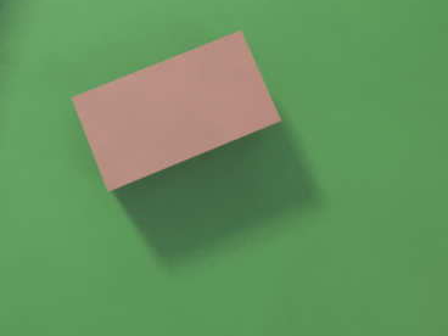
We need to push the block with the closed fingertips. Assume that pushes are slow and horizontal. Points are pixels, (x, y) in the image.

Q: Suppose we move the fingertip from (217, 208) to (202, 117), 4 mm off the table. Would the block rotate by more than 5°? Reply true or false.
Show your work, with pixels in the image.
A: In the image, it goes mostly up.
The center of mass is at (173, 112).
The push's line passes right of the center of mass.
Pushing up, right of the center of mass, turns it counterclockwise.
Answer: true
